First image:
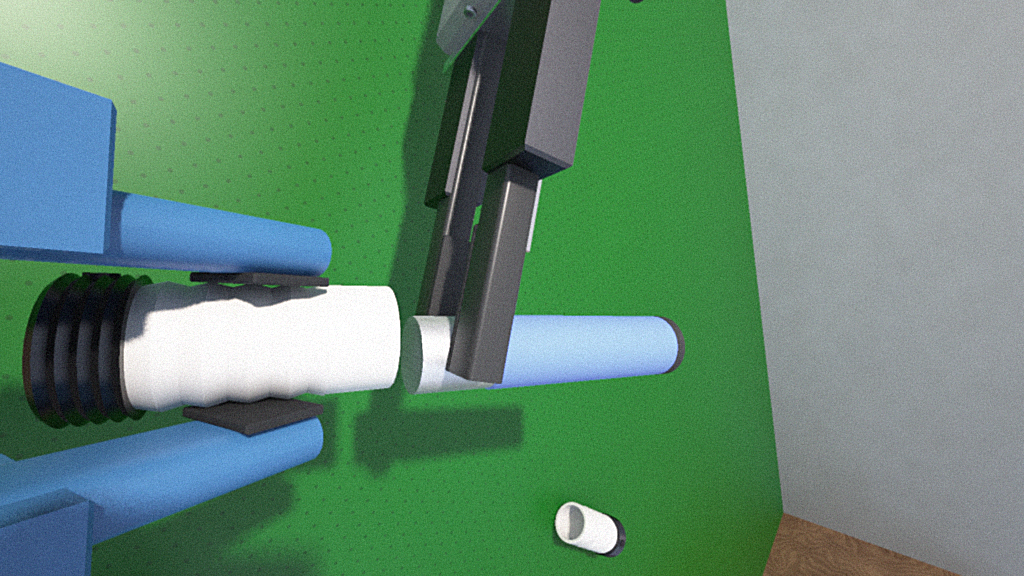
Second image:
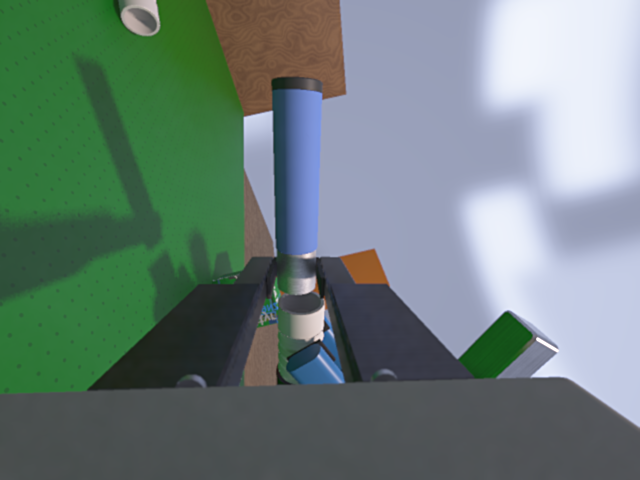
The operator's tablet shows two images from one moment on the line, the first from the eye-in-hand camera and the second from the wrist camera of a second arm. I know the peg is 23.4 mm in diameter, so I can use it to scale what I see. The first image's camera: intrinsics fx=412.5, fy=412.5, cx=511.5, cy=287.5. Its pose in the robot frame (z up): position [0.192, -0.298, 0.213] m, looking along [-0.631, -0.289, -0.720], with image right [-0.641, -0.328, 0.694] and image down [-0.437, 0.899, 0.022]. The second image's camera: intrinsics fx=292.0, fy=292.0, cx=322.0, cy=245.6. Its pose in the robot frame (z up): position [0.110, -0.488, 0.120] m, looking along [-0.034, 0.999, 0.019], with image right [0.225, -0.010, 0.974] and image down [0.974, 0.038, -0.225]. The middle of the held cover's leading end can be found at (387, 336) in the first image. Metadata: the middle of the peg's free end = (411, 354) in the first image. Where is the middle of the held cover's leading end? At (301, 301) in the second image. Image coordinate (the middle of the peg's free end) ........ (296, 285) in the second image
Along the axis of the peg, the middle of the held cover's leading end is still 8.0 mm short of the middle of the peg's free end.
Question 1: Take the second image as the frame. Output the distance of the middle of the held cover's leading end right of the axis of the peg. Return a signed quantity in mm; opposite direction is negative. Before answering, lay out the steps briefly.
Leading end at (301, 301), peg at (296, 285)
Gap along the axis ≈ 8.0 mm
Pushed straight on, it lands at (301, 289)
Its miss has a component of 5.2 px right
Scale that way ≈ 1.64 px/mm
Offset = 5.2 / 1.64 = 3.2 mm
Final answer: 3.2
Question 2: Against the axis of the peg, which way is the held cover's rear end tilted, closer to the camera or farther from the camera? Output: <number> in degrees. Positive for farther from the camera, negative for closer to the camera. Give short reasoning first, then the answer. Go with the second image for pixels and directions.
Leading end at (301, 301)
30 mm back along its center line: (300, 340)
If it were straight, that would be at (300, 341)
The difference has a component of 0.7 px farther from the camera
At about 1.02 px/mm, that's 0.7 / 1.02 = 0.7 mm
Its rear end leans asin(0.7 / 30) = 1° that way, so its leading end points closer to the camera
Final answer: 1
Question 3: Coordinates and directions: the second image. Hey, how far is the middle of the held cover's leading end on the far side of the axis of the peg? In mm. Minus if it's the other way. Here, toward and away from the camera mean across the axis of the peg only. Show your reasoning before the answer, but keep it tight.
The second image: leading end at (301, 301), peg at (296, 285)
The first image: leading end at (387, 336), peg at (411, 354)
Let g be the gap along the axis, d the offset away from the second image's camera, and s the offset to the right in the second image
s ≈ 3.2 mm
In the second image it looks 9.9 mm out along the axis: 0.88 g - 0.48 d = 9.9
In the first image it looks -5.4 mm across the axis (down is positive): 0.99 d + 0.13 s = -5.4
Solving: g = 8.0 mm, d = -5.9 mm
Final answer: -5.9
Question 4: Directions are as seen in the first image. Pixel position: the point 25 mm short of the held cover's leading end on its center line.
(288, 340)
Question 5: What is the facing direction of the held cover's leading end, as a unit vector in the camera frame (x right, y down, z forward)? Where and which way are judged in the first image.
[0.87, 0.02, 0.50]
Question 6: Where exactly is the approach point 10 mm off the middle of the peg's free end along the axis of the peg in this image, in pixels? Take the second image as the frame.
(296, 299)
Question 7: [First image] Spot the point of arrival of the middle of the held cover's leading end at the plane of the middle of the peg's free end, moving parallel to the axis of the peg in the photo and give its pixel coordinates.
(414, 336)
